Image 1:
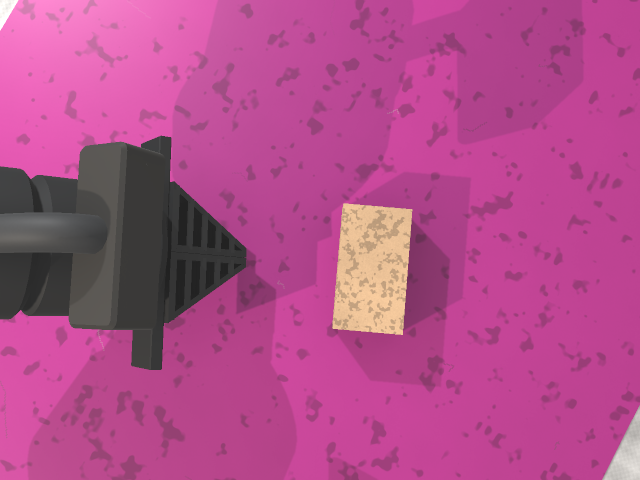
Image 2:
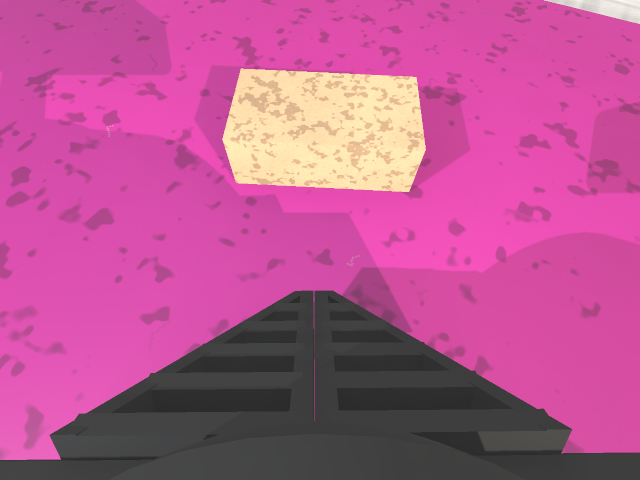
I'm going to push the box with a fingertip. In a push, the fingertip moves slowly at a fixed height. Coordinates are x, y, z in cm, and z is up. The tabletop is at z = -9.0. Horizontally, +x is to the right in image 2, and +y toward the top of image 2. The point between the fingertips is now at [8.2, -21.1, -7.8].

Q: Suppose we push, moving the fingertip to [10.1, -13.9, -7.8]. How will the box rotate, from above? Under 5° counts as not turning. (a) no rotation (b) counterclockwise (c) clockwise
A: b

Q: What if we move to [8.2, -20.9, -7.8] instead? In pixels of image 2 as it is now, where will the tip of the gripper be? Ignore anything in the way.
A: [314, 309]
